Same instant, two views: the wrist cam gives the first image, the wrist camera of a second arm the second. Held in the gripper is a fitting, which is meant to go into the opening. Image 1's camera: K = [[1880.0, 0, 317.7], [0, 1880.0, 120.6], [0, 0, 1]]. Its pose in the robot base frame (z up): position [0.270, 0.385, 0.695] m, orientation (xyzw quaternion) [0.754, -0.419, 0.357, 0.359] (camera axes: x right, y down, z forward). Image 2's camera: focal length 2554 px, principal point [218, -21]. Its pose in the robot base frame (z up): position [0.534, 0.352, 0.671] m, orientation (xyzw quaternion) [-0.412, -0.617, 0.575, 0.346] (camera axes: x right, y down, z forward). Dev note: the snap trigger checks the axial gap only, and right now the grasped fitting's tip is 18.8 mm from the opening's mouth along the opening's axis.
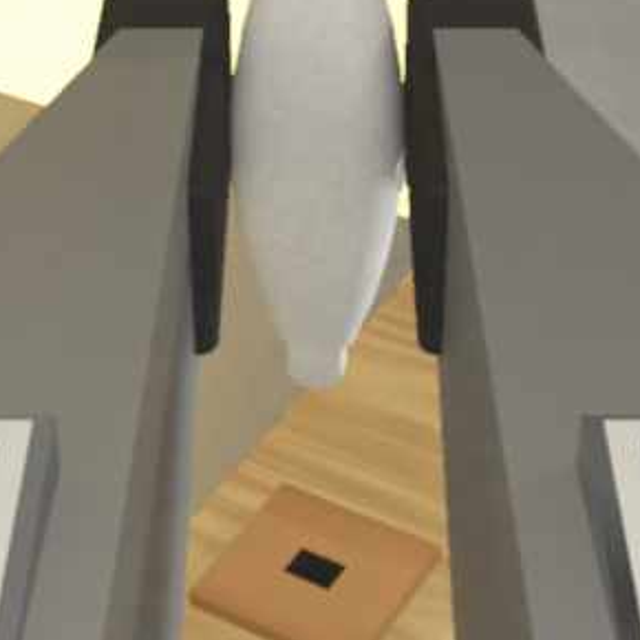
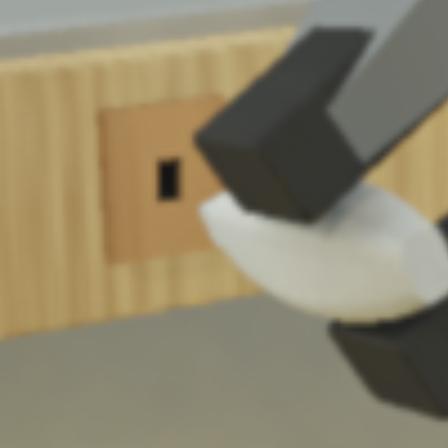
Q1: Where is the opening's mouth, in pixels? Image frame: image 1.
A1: [314, 568]
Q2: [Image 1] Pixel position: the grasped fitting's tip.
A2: [317, 380]
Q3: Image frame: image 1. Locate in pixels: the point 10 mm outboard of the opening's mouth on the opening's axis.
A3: [305, 491]
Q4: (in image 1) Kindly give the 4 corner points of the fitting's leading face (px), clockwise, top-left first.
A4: [302, 370], [336, 375], [332, 389], [298, 385]
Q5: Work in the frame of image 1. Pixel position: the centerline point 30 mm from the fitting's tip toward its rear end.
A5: [317, 95]
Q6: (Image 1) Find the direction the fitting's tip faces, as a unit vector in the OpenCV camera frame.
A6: [0.00, 0.84, 0.54]
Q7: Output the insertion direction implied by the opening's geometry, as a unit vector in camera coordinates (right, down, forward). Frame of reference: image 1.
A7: [0.09, 0.83, 0.56]
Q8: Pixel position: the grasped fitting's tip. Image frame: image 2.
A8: [212, 219]
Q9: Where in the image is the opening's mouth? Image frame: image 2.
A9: [169, 179]
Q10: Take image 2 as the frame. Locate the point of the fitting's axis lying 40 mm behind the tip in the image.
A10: [401, 258]
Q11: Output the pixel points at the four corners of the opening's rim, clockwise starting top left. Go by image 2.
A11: [155, 160], [180, 156], [182, 199], [157, 203]
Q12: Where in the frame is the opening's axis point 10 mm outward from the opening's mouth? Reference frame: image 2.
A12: [213, 191]
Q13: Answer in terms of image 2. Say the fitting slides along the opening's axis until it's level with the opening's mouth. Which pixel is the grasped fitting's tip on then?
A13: [130, 195]
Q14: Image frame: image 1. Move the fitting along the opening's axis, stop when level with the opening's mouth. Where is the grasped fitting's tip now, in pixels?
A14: [334, 527]
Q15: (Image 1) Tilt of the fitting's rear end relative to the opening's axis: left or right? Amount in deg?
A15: right, 5°
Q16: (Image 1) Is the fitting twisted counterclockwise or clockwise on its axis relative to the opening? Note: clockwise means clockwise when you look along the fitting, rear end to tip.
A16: counterclockwise
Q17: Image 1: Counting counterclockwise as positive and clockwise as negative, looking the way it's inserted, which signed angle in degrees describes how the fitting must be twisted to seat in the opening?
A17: -22°
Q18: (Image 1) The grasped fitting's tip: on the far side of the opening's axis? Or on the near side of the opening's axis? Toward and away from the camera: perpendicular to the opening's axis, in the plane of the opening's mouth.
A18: far side
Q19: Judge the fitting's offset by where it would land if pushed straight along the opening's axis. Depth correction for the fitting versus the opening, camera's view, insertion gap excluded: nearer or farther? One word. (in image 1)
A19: nearer
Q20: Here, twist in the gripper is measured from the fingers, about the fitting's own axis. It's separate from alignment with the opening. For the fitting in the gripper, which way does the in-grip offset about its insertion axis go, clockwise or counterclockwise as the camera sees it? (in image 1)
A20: clockwise
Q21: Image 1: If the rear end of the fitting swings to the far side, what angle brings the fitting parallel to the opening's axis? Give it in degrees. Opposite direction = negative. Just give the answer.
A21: -1
